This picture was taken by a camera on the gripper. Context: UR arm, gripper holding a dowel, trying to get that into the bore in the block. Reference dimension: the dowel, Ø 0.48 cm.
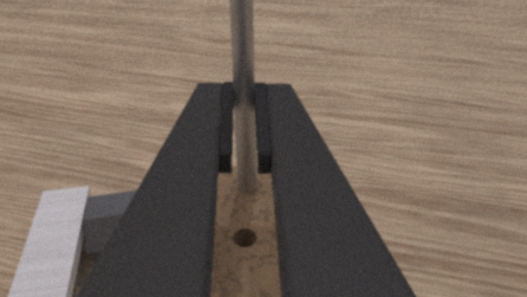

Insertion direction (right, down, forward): [0.03, 0.92, 0.40]
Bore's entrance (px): x=244, y=237
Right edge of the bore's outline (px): x=256, y=237
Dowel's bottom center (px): x=247, y=183
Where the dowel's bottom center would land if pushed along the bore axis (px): x=247, y=188
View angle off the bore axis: 43°
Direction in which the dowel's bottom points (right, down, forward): [0.03, 0.92, 0.40]
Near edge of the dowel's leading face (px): x=247, y=190
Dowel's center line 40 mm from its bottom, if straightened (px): x=242, y=30

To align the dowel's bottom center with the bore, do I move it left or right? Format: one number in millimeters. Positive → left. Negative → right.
+0.9

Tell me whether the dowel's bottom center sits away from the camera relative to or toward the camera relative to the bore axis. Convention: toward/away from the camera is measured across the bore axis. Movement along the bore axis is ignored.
Away

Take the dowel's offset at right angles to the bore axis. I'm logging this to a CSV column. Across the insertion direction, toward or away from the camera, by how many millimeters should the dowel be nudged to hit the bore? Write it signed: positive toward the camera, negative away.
14.9
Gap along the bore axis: 1.5 mm
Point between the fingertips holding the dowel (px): x=244, y=90
